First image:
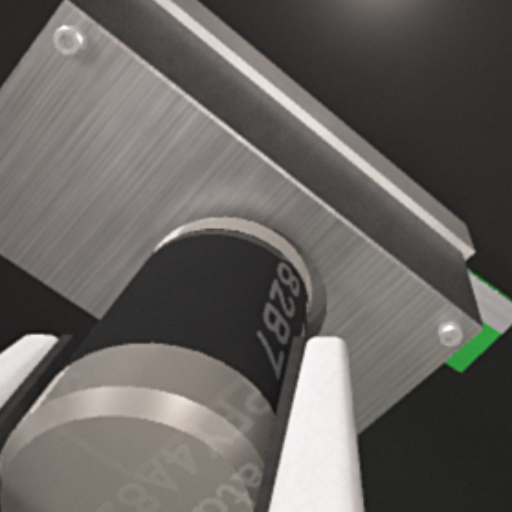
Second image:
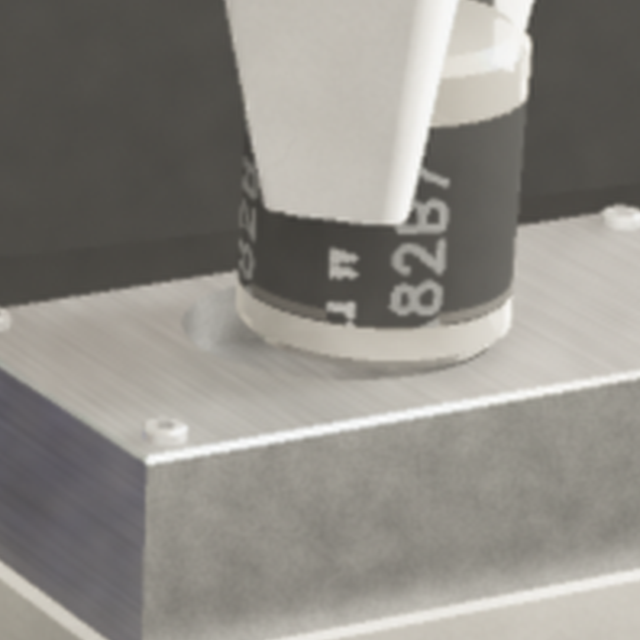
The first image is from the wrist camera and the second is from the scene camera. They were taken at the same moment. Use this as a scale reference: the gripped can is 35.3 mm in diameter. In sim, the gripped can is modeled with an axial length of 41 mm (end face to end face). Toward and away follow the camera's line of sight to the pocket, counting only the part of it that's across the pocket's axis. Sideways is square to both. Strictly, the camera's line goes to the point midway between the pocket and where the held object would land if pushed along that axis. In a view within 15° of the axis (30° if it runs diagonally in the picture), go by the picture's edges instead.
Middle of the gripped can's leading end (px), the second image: (371, 325)
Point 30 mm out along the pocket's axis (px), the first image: (174, 446)
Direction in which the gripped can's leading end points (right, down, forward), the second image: [-0.01, 0.95, 0.33]
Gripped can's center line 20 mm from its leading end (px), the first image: (195, 366)
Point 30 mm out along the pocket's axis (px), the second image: (346, 105)
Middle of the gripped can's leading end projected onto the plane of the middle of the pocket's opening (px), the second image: (371, 330)
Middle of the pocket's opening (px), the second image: (337, 326)
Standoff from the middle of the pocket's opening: 1 mm
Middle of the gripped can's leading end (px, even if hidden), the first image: (231, 285)
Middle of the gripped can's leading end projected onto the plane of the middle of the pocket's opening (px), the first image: (232, 283)
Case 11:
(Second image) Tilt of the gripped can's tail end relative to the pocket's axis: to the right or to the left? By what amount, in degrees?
1° right
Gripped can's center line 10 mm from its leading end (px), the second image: (375, 253)
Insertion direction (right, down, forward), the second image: [0.01, 0.95, 0.31]
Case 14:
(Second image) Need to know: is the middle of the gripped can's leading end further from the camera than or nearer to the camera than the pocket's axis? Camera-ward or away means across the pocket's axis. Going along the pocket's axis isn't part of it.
Nearer
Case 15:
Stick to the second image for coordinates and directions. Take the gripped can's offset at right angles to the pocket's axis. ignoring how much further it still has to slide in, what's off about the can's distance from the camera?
it's too close
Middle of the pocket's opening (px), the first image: (235, 300)
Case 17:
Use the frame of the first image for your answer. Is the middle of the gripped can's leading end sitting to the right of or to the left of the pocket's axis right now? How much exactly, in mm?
2 mm left
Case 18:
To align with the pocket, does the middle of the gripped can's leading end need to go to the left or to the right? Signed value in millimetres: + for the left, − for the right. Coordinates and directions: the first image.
-2
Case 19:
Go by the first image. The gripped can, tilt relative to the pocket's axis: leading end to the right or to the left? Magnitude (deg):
0°
